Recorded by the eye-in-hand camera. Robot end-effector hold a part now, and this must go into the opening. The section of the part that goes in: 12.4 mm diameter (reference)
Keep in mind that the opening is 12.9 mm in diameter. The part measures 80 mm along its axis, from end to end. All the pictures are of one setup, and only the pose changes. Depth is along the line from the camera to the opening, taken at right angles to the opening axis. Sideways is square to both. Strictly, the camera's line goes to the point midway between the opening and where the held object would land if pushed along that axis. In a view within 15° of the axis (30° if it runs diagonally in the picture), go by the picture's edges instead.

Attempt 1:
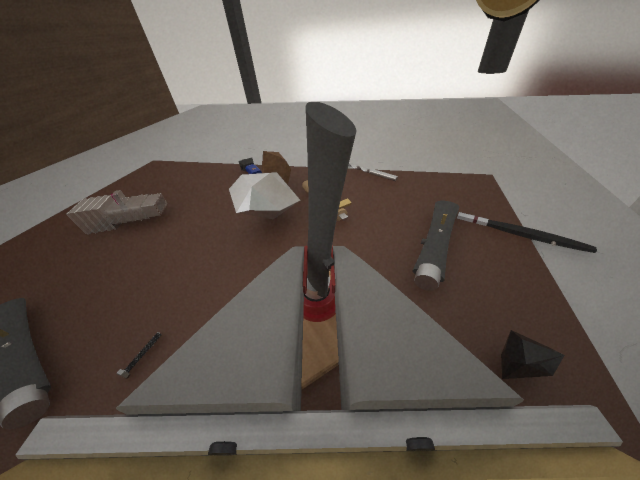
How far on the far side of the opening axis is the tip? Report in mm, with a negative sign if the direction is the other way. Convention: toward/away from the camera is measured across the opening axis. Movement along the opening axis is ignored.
-1

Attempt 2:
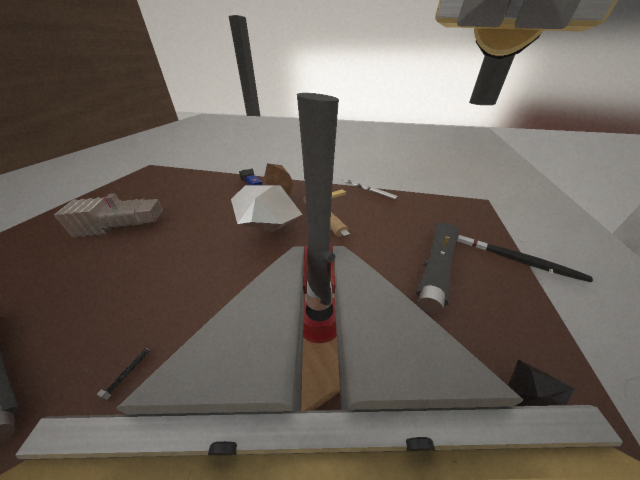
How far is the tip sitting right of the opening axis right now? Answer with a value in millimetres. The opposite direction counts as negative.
0
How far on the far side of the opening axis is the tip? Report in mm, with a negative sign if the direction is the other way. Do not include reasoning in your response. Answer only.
0

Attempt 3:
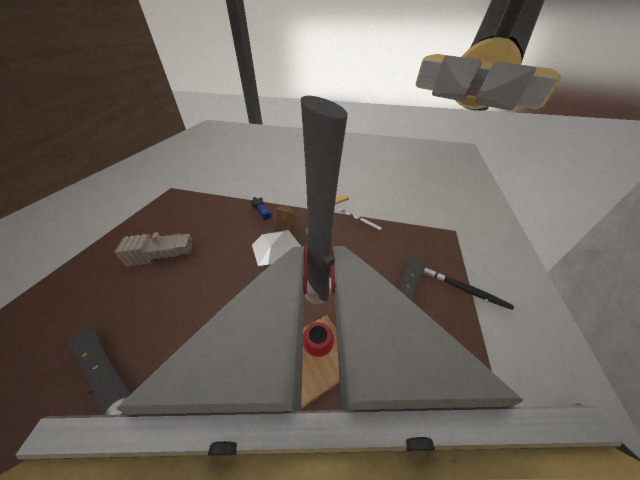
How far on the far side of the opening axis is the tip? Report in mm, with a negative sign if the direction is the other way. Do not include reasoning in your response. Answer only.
-13

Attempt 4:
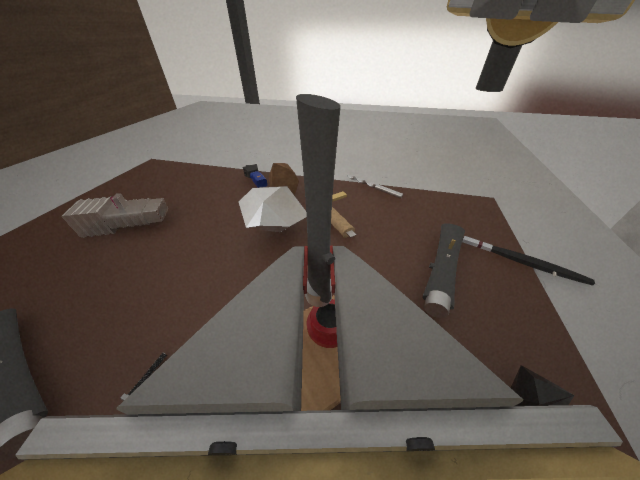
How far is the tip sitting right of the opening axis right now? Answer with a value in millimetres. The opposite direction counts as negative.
-5
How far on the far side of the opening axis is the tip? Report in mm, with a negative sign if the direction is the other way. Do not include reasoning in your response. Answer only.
3

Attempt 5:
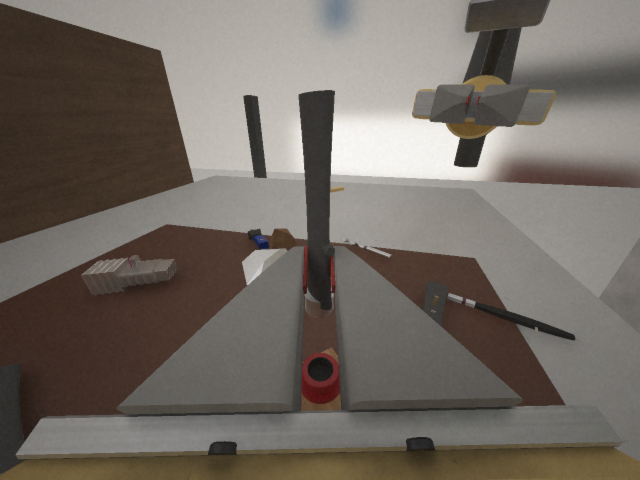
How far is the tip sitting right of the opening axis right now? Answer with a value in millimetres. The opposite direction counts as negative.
0
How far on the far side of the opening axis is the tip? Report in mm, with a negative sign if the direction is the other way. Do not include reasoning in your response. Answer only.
0

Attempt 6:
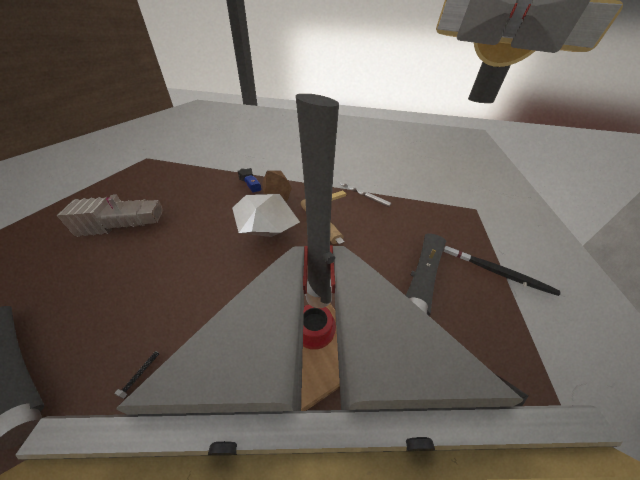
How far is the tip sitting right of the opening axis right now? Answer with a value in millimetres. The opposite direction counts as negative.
2
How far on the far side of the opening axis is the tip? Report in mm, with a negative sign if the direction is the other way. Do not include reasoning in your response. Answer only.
-1

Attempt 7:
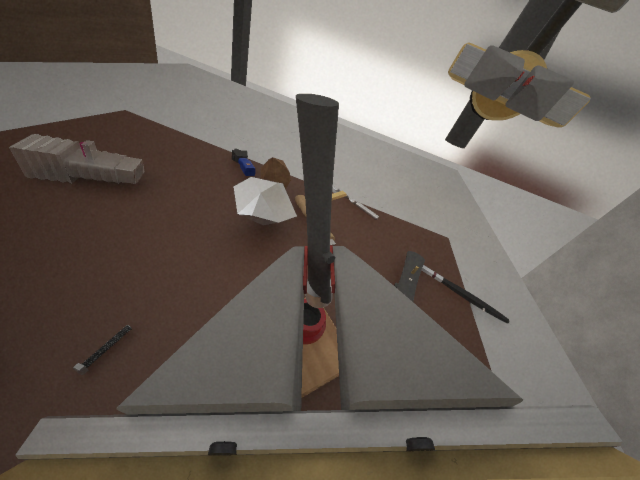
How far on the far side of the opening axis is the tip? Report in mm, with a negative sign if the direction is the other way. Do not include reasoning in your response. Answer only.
-3

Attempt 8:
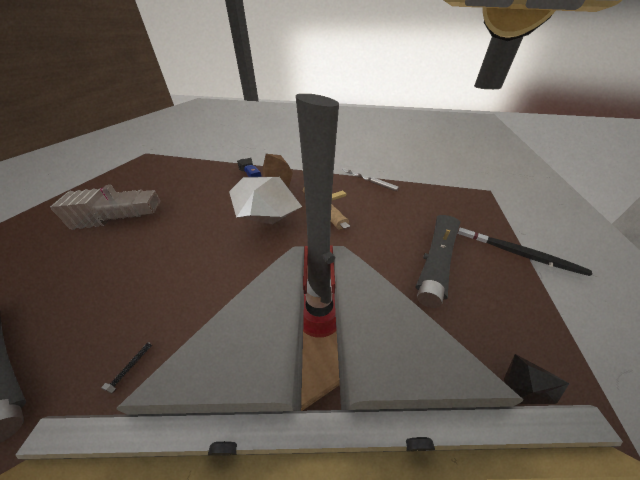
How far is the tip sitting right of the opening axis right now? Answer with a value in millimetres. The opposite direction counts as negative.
0
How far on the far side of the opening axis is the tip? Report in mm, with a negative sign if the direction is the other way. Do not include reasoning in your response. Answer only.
0
